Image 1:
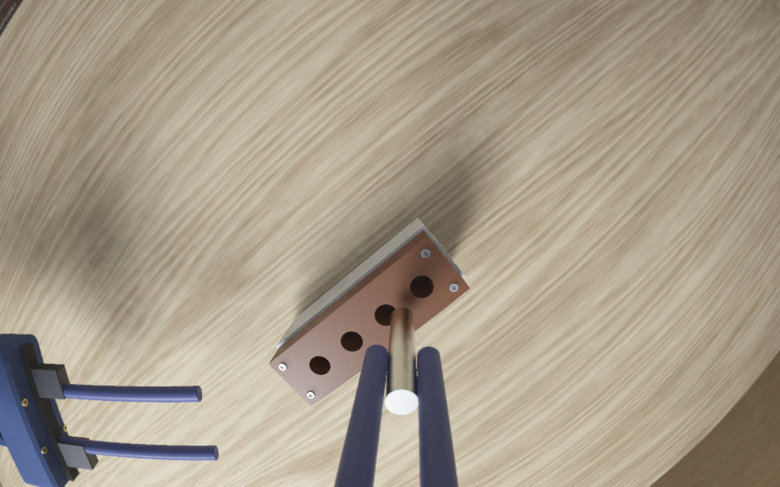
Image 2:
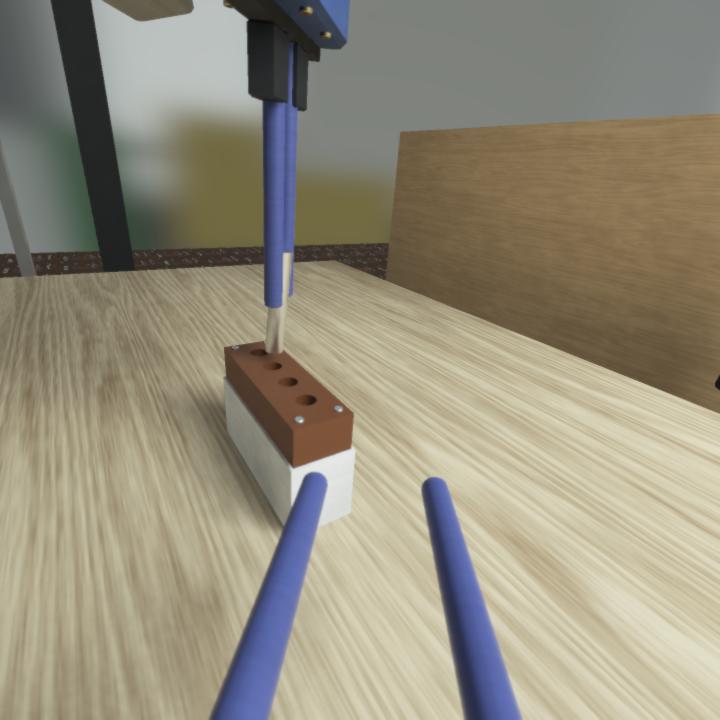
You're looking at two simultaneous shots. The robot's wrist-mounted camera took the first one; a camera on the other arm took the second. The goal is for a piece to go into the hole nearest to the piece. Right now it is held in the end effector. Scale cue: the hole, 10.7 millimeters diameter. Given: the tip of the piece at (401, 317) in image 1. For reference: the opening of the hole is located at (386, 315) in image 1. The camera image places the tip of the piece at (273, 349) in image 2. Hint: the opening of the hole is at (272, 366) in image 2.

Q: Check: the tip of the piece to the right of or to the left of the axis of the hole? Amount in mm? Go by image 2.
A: Right, 0.8 mm
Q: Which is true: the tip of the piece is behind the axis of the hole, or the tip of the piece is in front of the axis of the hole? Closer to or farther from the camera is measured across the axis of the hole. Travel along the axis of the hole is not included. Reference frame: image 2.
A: Behind
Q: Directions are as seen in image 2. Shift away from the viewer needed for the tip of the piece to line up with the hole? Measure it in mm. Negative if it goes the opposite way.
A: -7.2
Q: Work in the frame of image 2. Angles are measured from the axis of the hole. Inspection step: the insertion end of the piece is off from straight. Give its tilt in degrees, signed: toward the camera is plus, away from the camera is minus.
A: -3.4°
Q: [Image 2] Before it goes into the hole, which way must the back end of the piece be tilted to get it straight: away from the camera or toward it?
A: The back end must be tilted 3.4° away from the camera.
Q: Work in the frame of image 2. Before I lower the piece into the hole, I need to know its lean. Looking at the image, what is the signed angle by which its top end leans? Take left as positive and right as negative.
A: -5.7°
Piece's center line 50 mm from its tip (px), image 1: (401, 387)
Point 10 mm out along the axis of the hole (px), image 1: (385, 323)
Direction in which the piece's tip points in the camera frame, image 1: [0.03, -0.28, 0.96]
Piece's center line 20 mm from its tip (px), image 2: (276, 318)
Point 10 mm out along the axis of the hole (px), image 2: (272, 350)
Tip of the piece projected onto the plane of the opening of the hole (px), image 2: (273, 360)
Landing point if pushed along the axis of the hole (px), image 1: (401, 312)
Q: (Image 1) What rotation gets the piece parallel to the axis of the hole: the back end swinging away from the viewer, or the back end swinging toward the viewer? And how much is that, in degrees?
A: Toward, 6.4°
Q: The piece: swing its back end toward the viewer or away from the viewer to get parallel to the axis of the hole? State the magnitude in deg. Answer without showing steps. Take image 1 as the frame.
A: Toward, 6.4°
